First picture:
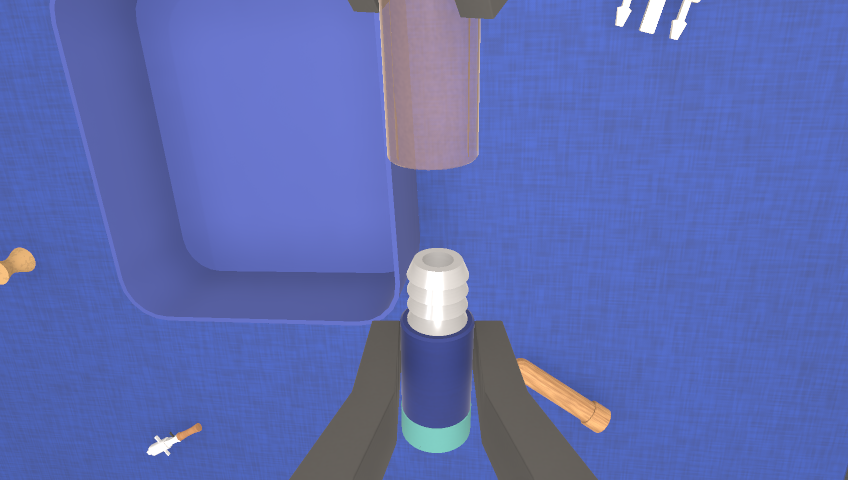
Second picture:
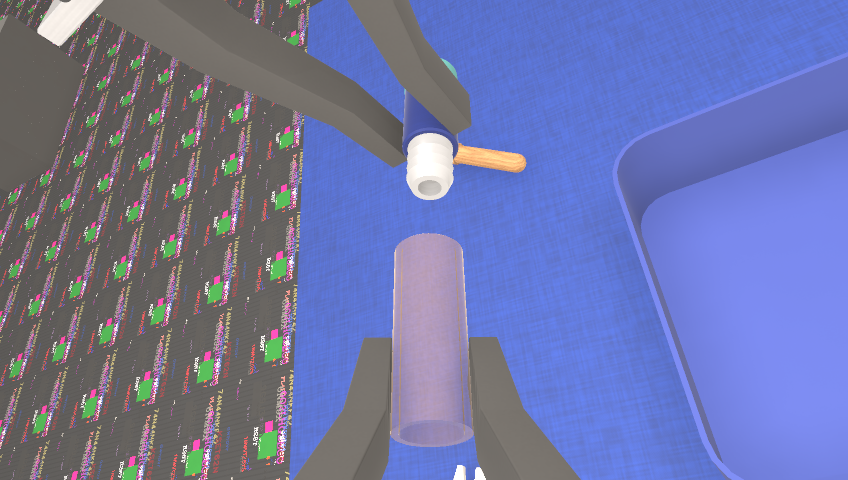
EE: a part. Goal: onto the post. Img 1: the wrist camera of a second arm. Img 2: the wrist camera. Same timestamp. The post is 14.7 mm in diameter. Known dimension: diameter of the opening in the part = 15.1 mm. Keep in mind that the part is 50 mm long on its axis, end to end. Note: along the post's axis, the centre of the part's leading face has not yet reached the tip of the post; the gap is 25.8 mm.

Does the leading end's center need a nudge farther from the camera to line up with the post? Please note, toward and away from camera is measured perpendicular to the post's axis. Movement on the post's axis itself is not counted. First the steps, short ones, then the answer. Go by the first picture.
The first picture: leading end at (432, 155), post at (438, 259)
The second picture: leading end at (428, 253), post at (429, 188)
Let g be the gap along the axis, d the offset away from the first picture's camera, and s the offset to the right in the first picture
s ≈ -1.4 mm
In the first picture it looks 21.6 mm out along the axis: 0.87 g + 0.49 d = 21.6
In the second picture it looks 0.0 mm across the axis (right is positive): 0.6 d - 0.8 s = 0.0
Solving: g = 25.9 mm, d = -1.9 mm
=> yes
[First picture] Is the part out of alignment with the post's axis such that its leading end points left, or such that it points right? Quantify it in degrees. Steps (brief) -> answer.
Leading end at (432, 155)
20 mm back along its center line: (430, 55)
If it were straight, that would be at (433, 55)
The difference has a component of 2.6 px left
At about 5.19 px/mm, that's 2.6 / 5.19 = 0.5 mm
Its rear end leans asin(0.5 / 20) = 1° that way, so its leading end points right
=> 1° right
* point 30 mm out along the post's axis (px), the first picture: (439, 132)
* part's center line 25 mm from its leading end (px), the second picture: (430, 334)
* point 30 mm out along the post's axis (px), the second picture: (428, 270)
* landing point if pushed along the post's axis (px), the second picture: (429, 183)
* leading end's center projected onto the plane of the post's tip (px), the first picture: (432, 263)
